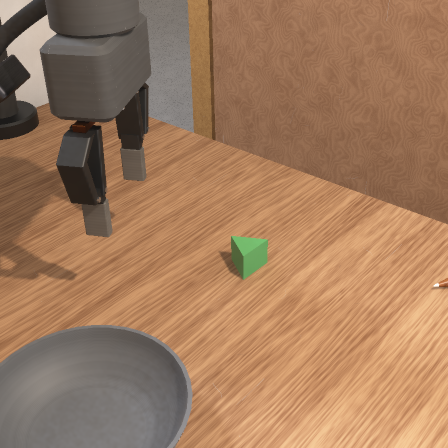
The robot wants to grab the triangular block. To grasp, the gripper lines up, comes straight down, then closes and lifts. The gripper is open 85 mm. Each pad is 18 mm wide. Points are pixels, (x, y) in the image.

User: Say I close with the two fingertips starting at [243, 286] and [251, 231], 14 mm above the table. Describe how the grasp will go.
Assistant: It's held firmly, and lifts cleanly.
